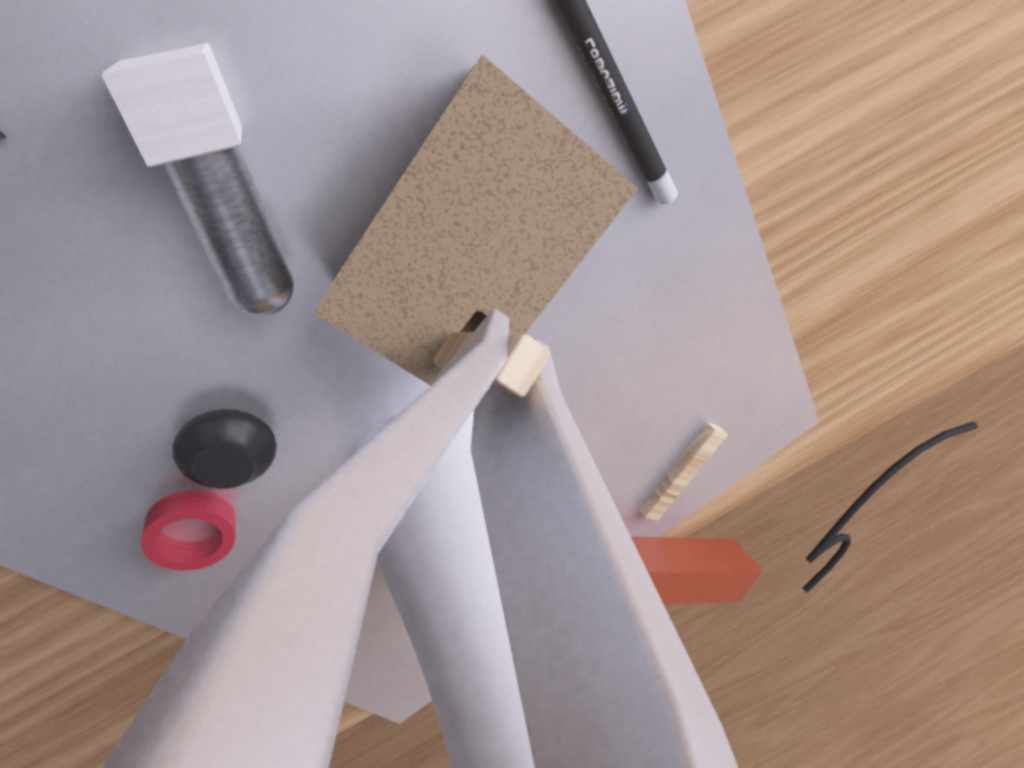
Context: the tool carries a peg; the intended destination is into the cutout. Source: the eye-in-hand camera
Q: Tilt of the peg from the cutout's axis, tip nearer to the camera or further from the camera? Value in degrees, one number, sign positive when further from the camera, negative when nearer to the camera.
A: 16
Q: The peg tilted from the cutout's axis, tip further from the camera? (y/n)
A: yes
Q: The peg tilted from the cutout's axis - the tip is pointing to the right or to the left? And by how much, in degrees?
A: 14° left
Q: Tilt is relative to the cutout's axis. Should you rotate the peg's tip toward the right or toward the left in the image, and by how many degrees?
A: Toward the right, 14°
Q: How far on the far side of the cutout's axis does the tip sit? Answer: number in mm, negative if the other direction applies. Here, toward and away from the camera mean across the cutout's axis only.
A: 4.0
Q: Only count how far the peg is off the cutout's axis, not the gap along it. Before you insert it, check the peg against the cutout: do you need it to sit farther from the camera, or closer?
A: Closer
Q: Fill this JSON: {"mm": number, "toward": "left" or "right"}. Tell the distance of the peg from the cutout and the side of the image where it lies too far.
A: {"mm": 7.4, "toward": "left"}
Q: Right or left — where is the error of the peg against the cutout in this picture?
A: Left
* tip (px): (451, 352)
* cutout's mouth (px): (476, 333)
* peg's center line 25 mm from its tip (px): (476, 357)
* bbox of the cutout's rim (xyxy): [452, 308, 501, 357]
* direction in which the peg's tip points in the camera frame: [-0.33, -0.09, 0.94]
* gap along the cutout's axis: 1.9 mm
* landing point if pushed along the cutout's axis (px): (451, 350)
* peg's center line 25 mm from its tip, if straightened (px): (453, 389)
